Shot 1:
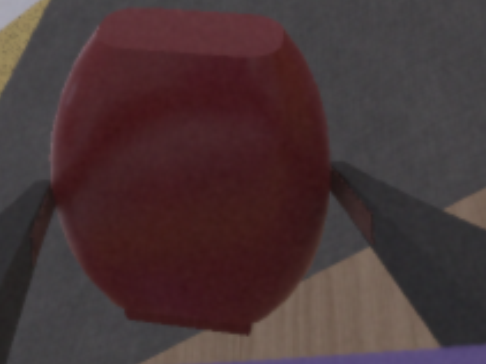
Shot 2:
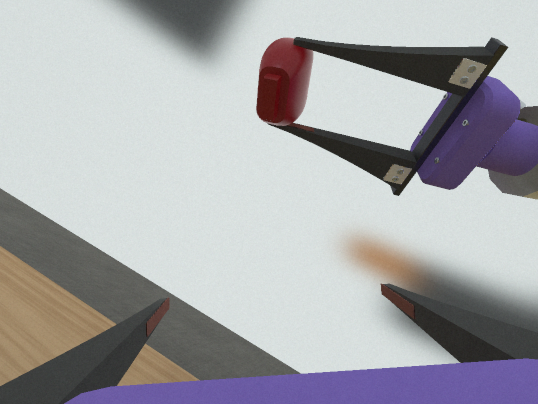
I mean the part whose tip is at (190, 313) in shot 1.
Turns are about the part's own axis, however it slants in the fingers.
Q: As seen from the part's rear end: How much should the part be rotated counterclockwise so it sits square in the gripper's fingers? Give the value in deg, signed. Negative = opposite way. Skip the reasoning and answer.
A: 12.7

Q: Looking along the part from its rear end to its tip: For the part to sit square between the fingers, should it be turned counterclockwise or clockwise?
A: Counterclockwise

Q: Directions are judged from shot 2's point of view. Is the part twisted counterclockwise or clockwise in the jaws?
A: Counterclockwise
